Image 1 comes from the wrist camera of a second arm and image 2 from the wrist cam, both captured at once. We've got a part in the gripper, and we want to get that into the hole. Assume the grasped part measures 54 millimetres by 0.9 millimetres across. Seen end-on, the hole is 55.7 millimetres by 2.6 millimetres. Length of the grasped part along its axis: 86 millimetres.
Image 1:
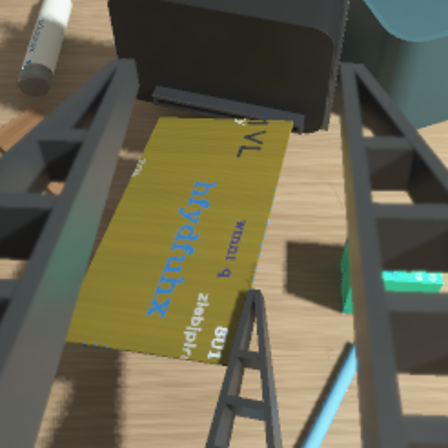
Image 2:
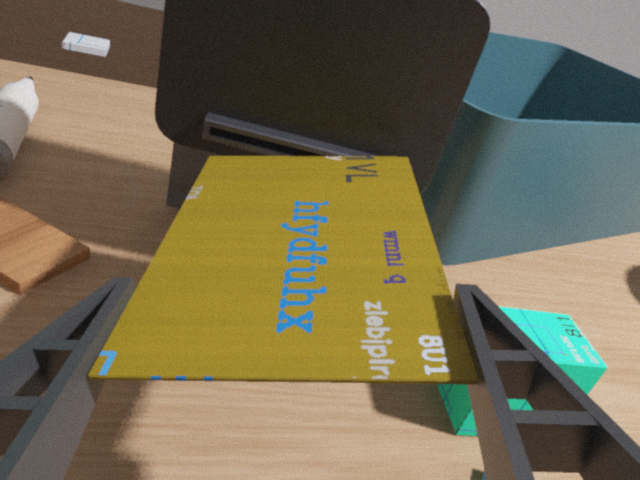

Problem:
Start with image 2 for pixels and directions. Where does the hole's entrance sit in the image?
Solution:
x=308, y=155
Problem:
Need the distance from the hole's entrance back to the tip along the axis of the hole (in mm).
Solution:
3 mm
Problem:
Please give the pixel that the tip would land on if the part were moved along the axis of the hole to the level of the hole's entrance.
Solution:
x=309, y=154
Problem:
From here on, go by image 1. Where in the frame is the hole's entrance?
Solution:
x=226, y=115
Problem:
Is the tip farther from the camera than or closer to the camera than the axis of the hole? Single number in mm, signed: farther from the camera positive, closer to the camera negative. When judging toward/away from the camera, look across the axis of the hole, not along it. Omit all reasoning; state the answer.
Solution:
-1
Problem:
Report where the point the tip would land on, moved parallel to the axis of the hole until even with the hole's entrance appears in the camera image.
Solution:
x=226, y=114
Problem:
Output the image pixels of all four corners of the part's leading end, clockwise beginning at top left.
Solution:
x=162, y=117, x=289, y=120, x=289, y=122, x=163, y=118
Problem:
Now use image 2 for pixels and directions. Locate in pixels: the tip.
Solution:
x=308, y=157
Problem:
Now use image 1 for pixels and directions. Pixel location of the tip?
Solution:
x=224, y=119
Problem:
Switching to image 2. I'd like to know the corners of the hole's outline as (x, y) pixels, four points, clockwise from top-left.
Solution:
x=209, y=126, x=405, y=175, x=402, y=184, x=208, y=135
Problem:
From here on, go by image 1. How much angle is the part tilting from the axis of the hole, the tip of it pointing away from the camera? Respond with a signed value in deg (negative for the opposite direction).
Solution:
2
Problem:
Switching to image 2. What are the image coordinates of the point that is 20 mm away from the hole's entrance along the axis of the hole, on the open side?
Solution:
x=304, y=187
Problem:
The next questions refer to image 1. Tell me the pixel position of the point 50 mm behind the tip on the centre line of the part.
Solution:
x=181, y=236
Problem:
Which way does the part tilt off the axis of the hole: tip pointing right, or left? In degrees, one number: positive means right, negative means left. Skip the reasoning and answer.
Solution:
1
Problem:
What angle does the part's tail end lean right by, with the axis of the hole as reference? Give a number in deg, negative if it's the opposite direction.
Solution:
-1
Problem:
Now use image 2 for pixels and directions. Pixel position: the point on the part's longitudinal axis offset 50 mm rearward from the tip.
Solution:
x=297, y=249
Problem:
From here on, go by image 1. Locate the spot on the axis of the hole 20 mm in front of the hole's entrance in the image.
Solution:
x=211, y=158
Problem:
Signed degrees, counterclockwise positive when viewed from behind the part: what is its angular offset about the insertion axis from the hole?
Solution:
+15
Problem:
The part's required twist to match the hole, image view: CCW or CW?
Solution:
CW
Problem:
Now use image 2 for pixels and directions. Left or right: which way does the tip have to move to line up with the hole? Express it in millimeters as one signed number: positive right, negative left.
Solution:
0
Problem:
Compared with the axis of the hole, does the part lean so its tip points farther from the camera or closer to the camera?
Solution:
Farther
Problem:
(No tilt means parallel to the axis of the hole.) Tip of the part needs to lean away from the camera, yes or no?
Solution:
No
